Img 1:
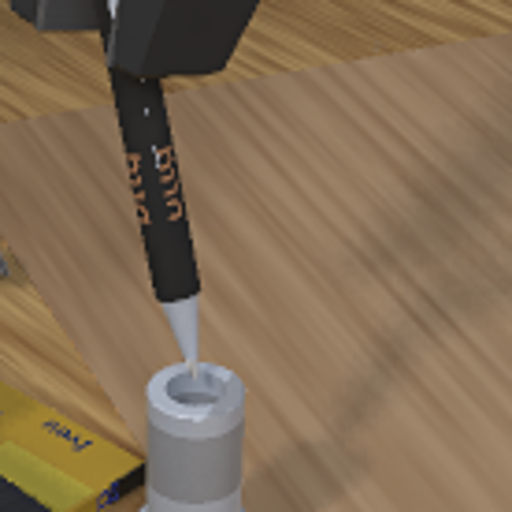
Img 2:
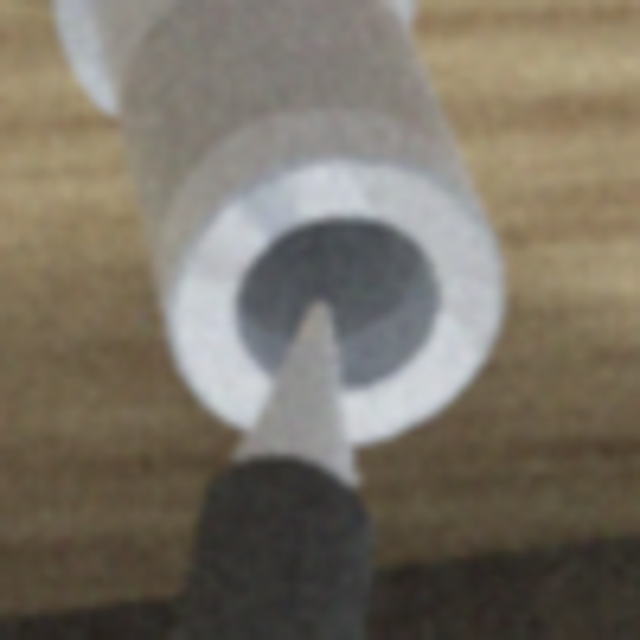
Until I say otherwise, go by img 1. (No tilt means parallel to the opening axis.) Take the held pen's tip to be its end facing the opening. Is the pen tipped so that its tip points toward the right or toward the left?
Its tip points toward the right.

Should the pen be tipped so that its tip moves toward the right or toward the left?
Its tip should move toward the left.

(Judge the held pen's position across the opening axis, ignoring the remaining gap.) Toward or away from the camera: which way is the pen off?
Away from the camera

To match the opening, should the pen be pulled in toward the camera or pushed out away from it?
Pulled in

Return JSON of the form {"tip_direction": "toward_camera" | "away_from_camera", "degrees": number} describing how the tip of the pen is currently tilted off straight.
{"tip_direction": "toward_camera", "degrees": 12}

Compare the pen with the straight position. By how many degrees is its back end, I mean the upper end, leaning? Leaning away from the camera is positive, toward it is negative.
+12°
